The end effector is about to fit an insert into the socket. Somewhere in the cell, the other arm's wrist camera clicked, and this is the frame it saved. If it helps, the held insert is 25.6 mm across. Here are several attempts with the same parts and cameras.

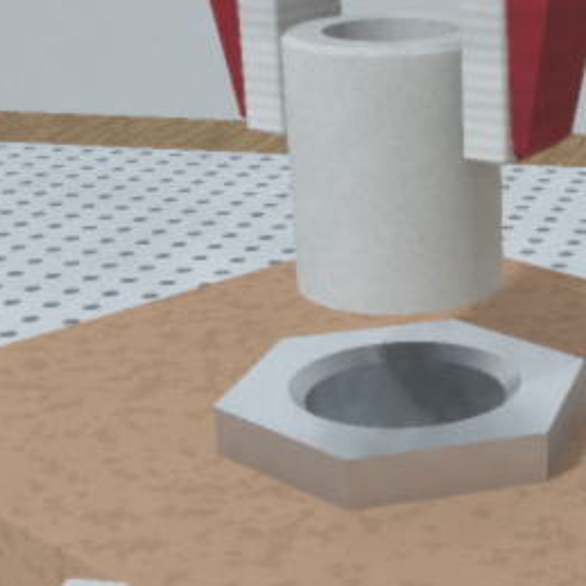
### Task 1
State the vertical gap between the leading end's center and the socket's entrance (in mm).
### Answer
13.7 mm

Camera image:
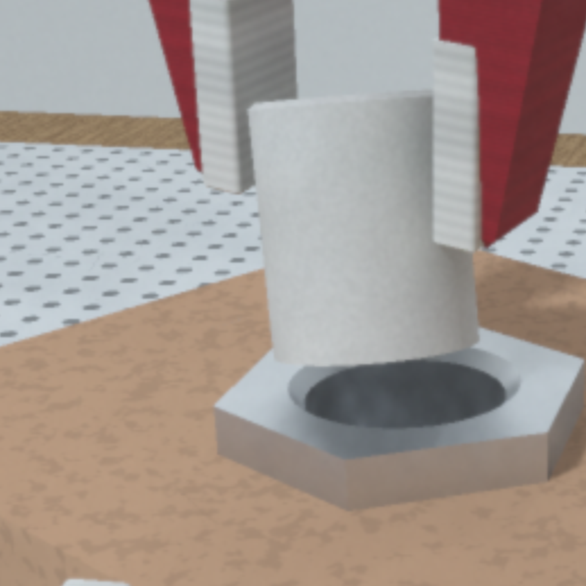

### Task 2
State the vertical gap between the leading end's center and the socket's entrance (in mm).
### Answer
5.9 mm

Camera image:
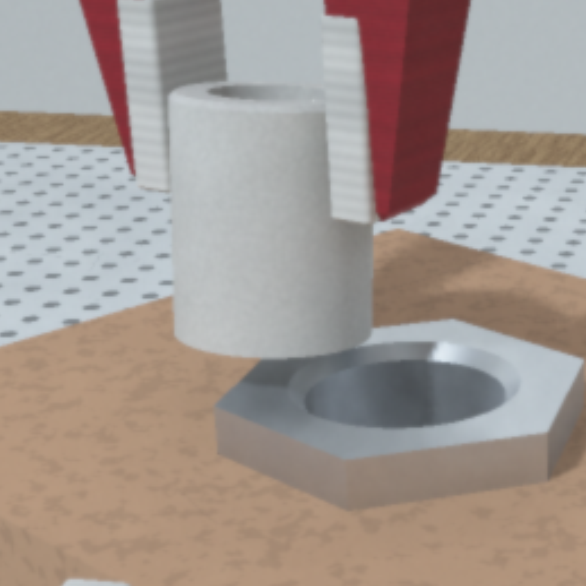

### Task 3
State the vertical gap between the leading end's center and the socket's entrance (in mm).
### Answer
4.5 mm

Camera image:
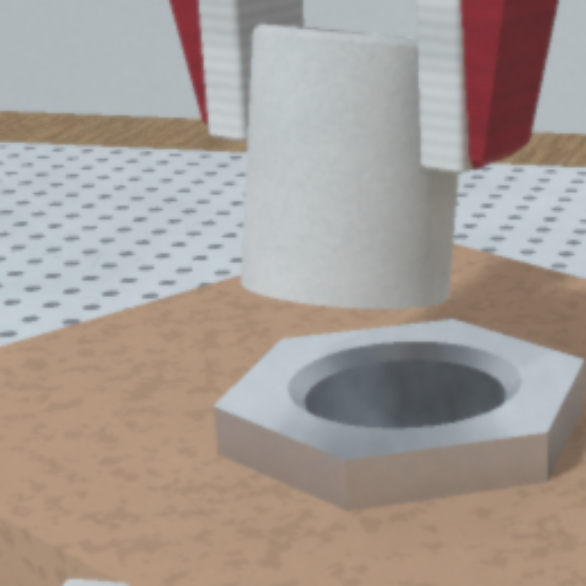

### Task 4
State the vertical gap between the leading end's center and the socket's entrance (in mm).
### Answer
13.3 mm

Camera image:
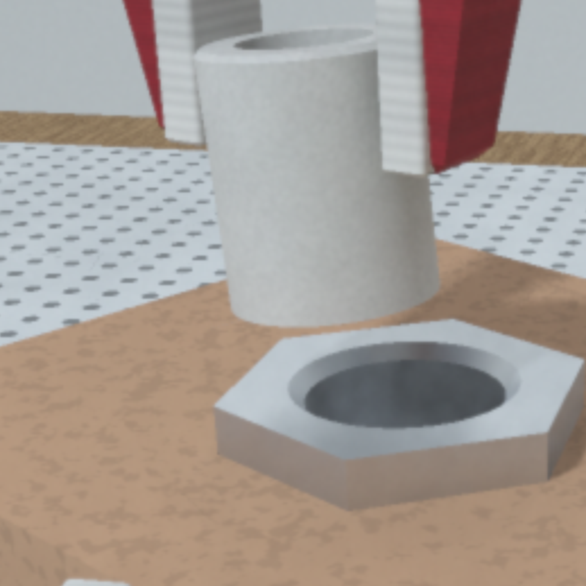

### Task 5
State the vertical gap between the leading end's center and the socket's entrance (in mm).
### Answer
13.2 mm

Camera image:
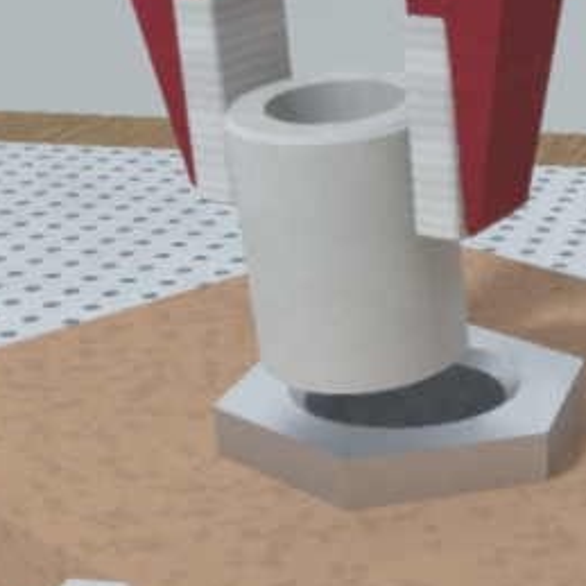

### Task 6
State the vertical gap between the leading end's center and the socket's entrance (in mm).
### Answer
7.3 mm

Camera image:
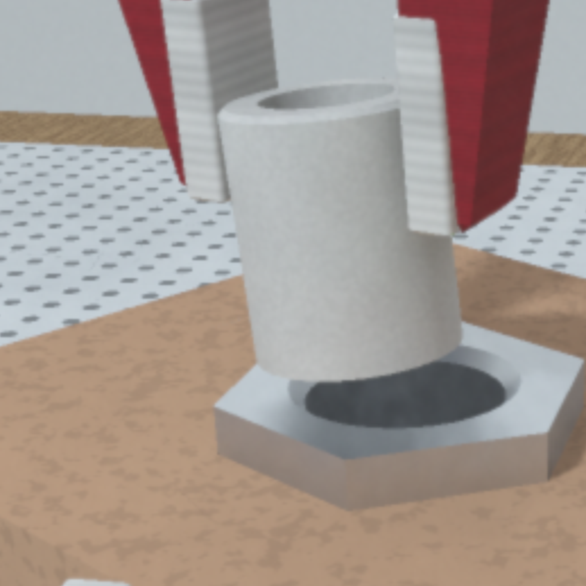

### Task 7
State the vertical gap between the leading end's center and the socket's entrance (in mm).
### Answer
6.7 mm

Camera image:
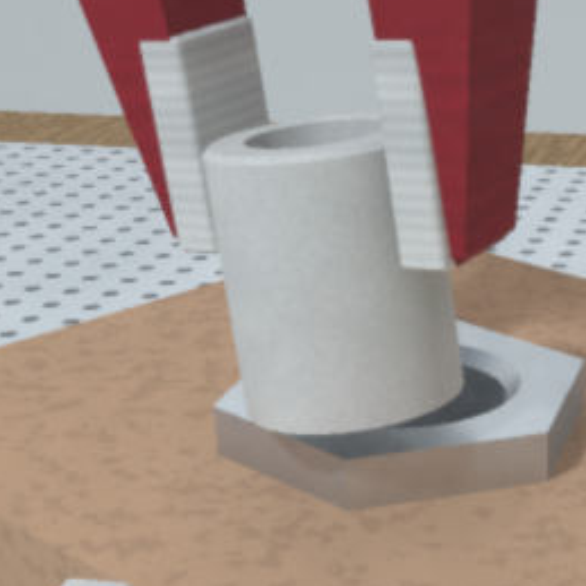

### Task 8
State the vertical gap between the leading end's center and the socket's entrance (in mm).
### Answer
4.9 mm
